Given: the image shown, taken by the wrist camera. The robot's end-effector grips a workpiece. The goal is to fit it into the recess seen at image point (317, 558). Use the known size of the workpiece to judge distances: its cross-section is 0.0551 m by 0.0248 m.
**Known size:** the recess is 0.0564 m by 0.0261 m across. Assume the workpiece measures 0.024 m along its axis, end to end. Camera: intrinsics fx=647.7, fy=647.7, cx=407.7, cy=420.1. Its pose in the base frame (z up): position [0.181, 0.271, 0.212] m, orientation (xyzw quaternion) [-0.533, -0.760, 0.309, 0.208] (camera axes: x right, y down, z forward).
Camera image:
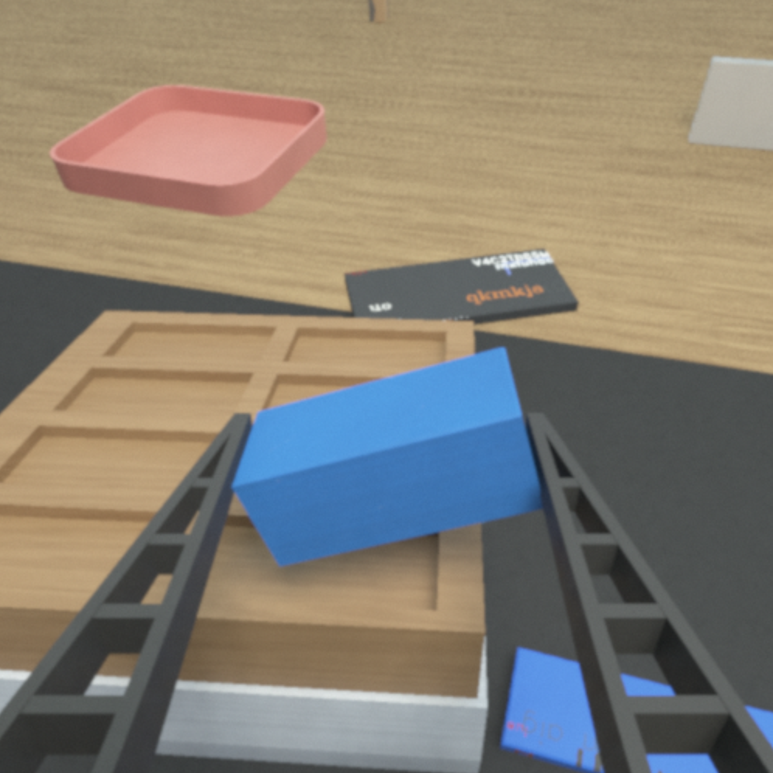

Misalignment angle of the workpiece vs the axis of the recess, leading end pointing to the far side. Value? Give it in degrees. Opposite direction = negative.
-2
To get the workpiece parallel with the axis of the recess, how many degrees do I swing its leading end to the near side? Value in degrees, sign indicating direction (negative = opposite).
-2
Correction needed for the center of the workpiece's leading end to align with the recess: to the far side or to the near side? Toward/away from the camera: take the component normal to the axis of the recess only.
far side
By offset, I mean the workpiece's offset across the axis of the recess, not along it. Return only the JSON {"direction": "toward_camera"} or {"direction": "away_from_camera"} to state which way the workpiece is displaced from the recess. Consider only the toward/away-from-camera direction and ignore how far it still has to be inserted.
{"direction": "toward_camera"}
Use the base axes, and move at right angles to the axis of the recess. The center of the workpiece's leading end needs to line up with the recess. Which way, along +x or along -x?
+x
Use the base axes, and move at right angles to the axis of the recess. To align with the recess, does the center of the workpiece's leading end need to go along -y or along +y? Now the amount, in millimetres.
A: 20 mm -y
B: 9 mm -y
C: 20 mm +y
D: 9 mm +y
A
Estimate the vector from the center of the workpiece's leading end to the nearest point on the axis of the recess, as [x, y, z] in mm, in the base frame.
[7.0, -20.1, 0.2]
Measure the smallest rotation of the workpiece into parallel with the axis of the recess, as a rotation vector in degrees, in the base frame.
[-16, -5, -3]
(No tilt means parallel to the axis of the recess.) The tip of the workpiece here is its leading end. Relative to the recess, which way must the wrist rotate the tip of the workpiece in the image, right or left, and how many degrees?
Left, 17 degrees
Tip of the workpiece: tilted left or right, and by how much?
Right by 17°
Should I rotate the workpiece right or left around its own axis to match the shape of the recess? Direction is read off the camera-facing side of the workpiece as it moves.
left
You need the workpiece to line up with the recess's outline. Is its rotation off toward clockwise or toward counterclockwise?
It's off toward counterclockwise.
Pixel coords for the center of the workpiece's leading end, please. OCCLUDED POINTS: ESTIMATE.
(408, 499)
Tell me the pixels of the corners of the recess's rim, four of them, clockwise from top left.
(215, 514), (439, 524), (436, 610), (178, 596)
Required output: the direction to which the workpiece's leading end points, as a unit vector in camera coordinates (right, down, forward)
[0.29, 0.79, 0.54]
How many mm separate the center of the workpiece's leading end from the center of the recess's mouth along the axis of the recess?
19 mm
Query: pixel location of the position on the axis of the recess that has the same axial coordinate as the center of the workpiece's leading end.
(309, 497)
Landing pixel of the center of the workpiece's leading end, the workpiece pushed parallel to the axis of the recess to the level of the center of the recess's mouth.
(408, 559)
